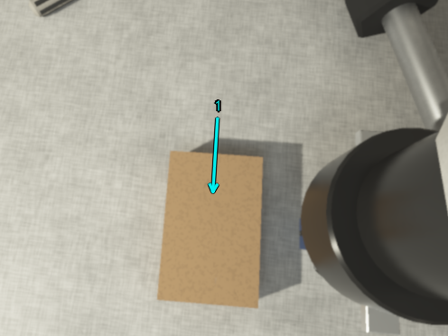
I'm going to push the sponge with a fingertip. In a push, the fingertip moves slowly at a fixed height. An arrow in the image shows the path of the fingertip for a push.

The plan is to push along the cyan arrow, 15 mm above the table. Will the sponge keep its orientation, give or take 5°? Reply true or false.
true
